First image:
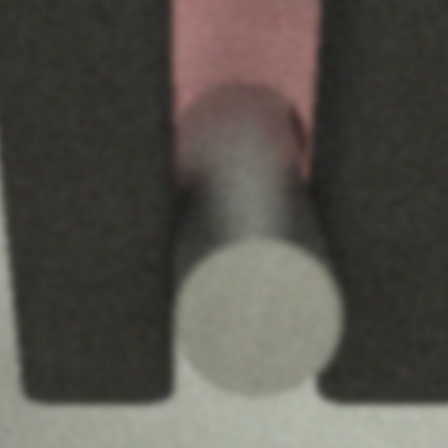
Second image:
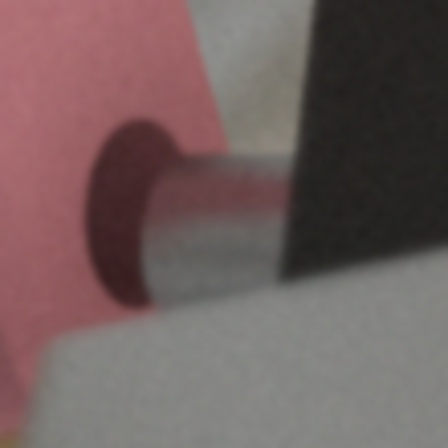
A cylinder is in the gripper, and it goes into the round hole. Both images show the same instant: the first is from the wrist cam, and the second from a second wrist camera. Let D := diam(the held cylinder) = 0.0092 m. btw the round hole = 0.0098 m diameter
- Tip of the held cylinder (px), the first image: [234, 143]
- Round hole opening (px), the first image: [246, 144]
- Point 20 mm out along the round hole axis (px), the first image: [256, 215]
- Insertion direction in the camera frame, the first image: [-0.02, -0.48, 0.88]
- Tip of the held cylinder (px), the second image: [194, 243]
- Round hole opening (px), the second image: [140, 214]
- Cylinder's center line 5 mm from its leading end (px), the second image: [279, 246]
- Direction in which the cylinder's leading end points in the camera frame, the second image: [-0.87, -0.05, 0.48]
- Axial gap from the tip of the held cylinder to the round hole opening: 3.3 mm
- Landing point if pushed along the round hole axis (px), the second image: [140, 241]
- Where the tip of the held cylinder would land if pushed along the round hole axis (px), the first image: [233, 132]

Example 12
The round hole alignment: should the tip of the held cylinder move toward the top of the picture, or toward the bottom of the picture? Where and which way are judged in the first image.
Down

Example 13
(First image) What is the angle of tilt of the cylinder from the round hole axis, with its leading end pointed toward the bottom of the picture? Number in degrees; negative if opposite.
0
